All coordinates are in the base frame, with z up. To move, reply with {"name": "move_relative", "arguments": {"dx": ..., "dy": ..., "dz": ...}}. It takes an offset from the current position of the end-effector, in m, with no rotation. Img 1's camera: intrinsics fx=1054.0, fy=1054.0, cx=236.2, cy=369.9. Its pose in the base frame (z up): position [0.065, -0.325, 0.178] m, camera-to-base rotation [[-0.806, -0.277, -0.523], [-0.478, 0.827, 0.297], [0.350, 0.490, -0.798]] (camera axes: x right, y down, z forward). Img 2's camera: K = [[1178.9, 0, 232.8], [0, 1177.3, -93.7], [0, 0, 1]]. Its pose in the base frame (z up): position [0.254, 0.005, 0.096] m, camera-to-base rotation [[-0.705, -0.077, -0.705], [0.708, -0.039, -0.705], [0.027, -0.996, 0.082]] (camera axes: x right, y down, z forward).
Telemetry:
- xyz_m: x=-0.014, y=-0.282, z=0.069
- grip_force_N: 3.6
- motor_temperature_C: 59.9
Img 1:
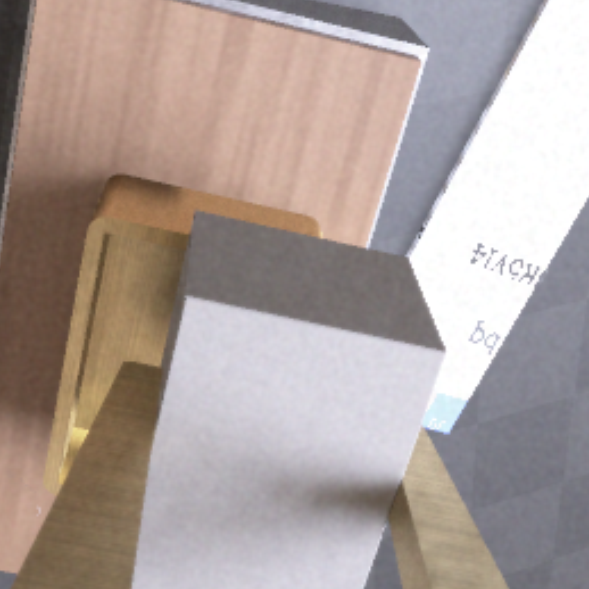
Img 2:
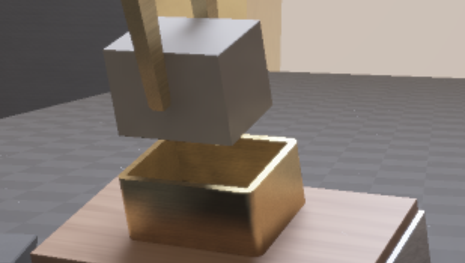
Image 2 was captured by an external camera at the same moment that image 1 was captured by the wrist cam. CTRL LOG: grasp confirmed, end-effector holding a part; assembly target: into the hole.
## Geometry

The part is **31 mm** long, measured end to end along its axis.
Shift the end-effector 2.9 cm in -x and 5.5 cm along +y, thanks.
{"name": "move_relative", "arguments": {"dx": -0.029, "dy": 0.055, "dz": 0.000}}

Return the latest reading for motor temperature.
59.9 C
